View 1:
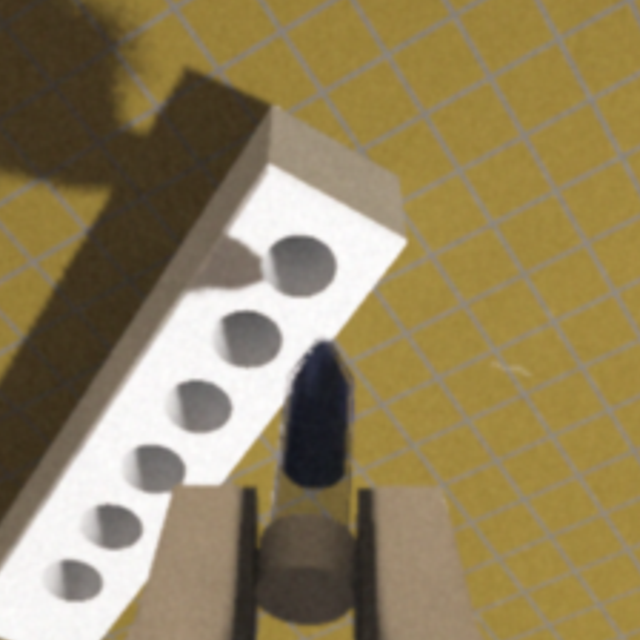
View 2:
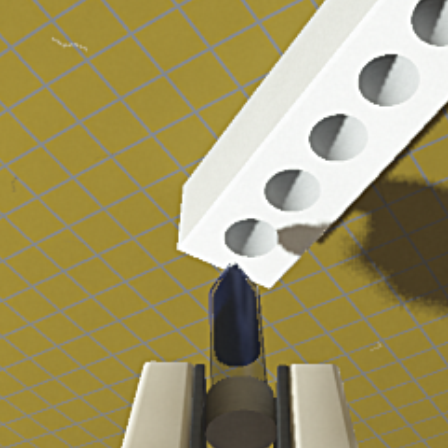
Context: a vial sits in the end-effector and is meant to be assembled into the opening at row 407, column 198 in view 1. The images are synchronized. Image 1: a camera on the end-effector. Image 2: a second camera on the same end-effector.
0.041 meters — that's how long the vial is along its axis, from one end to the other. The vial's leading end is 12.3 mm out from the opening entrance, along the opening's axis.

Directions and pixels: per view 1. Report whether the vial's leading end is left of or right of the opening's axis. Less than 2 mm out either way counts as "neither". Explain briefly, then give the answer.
Tip at (323, 341), opening at (198, 407)
Gap along the axis ≈ 12.3 mm
Pushed straight in, it lands at (323, 292)
Its miss has a component of 115.4 px right
Scale that way ≈ 6.51 px/mm
Offset = 115.4 / 6.51 = 17.7 mm
So: right
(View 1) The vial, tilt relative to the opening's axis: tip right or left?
right
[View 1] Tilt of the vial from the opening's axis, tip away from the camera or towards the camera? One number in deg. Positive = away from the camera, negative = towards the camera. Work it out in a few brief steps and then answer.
If it were straight, the vial would be seen about 36° from end-on
It's seen about 43° from end-on
Its back end leans 43 - 36 = 7° away from the camera, so its tip points towards the camera
So: -7
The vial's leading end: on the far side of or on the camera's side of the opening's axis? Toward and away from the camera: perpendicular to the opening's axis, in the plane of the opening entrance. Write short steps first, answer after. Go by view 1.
View 1: tip at (323, 341), opening at (198, 407)
View 2: tip at (232, 266), opening at (338, 138)
Let g be the gap along the axis, d the offset away from view 1's camera, and s the offset to the right in view 1
s ≈ 17.7 mm
In view 1 it looks -11.3 mm out along the axis: 0.63 g + 0.77 d - 0.06 s = -11.3
In view 2 it looks 21.7 mm out along the axis: 0.62 g - 0.76 d - 0.2 s = 21.7
Solving: g = 12.2 mm, d = -23.3 mm
So: camera's side
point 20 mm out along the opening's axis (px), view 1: (185, 495)
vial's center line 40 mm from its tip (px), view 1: (305, 586)
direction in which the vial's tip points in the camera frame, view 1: [0.06, -0.64, 0.77]
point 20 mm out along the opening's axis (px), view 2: (347, 211)
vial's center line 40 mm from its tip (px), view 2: (241, 427)
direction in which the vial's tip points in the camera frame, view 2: [-0.05, -0.57, 0.82]
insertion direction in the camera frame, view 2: [0.01, -0.68, 0.74]
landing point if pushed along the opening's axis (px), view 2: (234, 222)
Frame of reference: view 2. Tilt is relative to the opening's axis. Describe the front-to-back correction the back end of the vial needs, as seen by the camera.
Leaning away from the camera
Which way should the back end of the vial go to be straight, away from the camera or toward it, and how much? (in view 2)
Away from the camera, 8 degrees.
